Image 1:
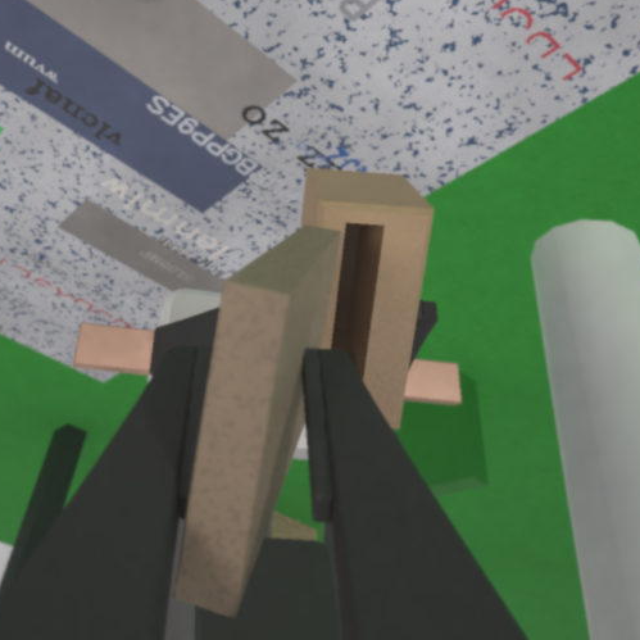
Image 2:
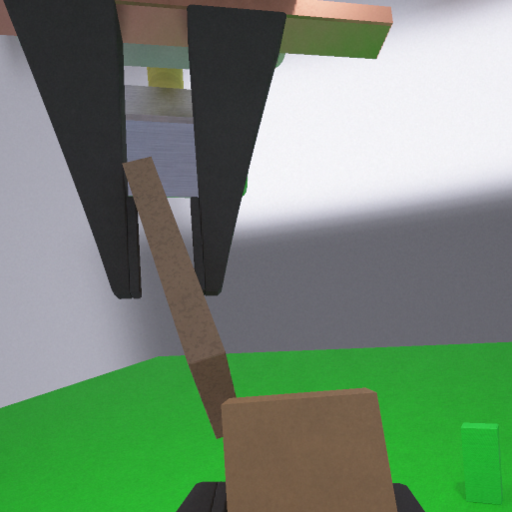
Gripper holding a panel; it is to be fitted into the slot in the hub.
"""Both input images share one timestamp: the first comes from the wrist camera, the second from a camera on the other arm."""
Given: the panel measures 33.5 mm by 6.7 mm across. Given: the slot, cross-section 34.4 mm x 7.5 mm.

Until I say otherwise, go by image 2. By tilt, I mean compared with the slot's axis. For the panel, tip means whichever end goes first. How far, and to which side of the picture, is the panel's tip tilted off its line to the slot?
15° to the right

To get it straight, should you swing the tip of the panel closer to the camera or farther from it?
farther

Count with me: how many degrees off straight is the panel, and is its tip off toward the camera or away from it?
12 degrees, toward the camera.

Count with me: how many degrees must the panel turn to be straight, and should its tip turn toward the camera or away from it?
12 degrees, away from the camera.

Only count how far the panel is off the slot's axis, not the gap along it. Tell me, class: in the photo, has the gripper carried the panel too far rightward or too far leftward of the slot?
It has carried it too far leftward.

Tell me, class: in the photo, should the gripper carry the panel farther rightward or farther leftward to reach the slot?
It should carry it farther rightward.

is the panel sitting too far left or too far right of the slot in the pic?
too far left
